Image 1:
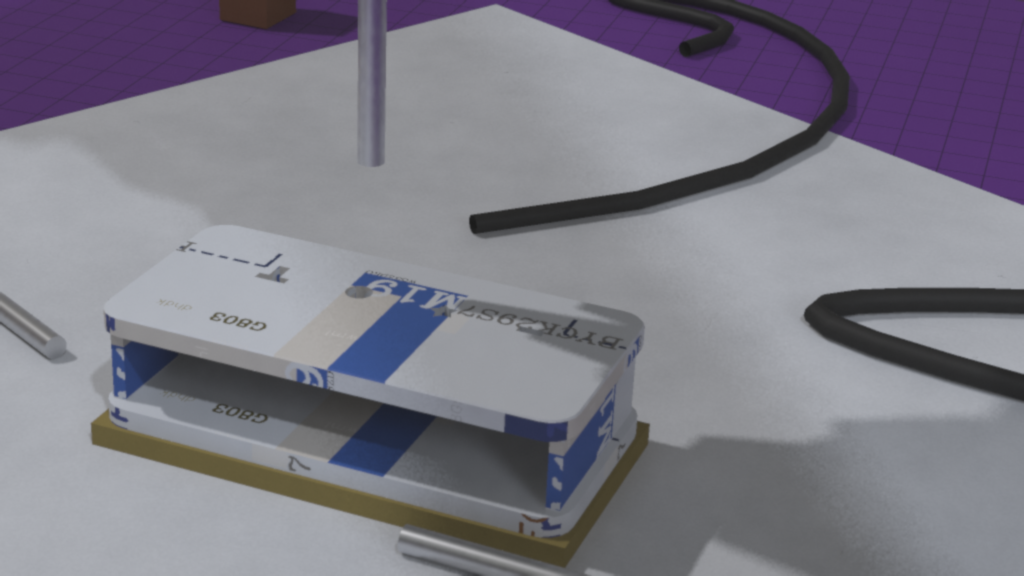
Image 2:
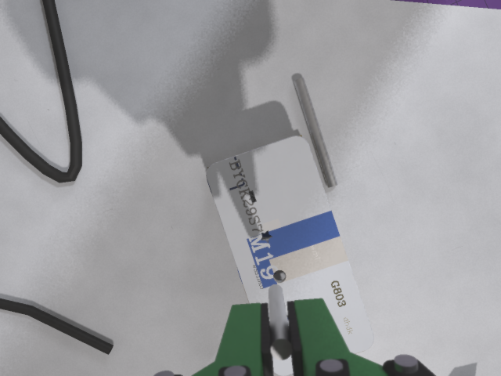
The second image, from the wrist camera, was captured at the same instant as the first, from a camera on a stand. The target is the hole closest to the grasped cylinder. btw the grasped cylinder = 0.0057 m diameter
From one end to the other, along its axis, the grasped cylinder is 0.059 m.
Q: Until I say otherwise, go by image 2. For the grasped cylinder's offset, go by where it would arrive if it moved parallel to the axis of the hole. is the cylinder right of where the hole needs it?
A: no

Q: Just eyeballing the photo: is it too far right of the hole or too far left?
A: It's too far left.

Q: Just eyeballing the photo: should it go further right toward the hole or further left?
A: It should go further right.

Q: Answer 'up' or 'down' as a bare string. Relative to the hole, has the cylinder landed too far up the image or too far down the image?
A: up

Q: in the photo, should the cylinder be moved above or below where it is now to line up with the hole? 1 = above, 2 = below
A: 2

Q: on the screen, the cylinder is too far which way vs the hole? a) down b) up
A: b
